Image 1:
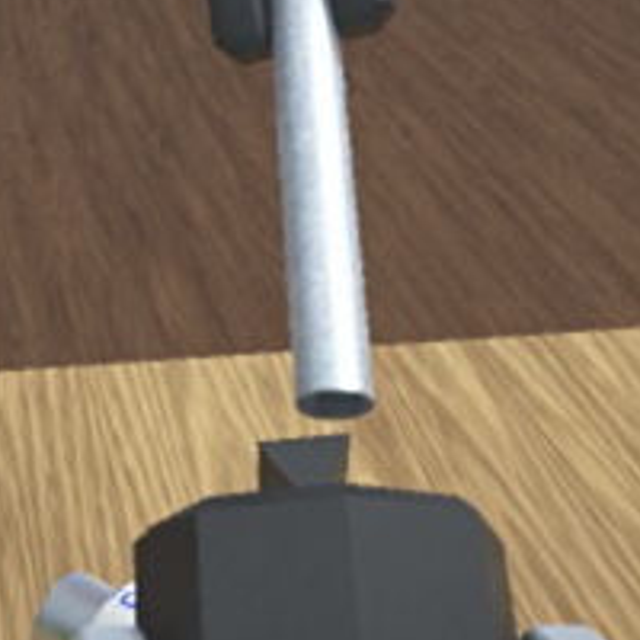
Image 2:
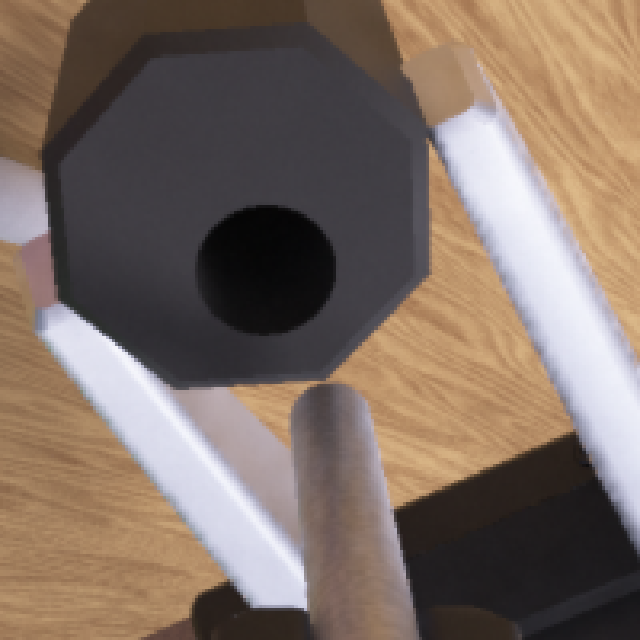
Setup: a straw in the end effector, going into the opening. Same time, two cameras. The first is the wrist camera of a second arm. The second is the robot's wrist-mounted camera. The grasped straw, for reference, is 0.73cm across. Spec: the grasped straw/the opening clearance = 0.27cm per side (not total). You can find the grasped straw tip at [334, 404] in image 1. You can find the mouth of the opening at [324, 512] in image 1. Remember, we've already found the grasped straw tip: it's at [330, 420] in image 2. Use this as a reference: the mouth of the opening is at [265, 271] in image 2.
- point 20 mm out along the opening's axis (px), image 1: [305, 312]
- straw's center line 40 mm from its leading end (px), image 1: [306, 53]
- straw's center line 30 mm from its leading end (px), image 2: [352, 562]
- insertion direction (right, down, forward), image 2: [-0.01, -0.41, 0.91]
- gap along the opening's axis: 6 mm
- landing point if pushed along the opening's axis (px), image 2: [325, 388]
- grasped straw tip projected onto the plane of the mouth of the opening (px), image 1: [342, 476]
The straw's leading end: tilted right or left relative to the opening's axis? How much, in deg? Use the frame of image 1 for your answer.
left, 1.2°
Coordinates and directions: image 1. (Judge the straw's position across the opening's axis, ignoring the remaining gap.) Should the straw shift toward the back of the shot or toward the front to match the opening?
Toward the back
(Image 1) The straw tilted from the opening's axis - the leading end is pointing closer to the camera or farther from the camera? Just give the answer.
closer
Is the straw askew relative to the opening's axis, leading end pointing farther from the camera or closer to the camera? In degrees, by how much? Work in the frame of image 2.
farther, 6.9°
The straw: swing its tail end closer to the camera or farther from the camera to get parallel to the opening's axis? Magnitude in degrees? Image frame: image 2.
farther, 6.9°
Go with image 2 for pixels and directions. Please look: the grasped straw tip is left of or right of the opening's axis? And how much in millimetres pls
right, 4 mm
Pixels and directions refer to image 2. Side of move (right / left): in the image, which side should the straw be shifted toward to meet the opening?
Left
